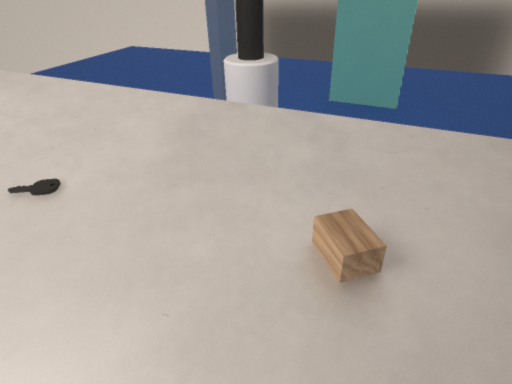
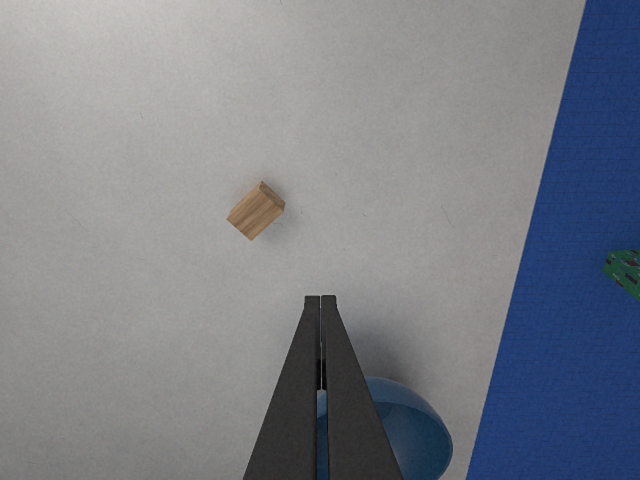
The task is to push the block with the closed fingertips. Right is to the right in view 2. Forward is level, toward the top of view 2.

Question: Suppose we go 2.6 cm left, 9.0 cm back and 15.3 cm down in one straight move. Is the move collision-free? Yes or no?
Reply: Yes
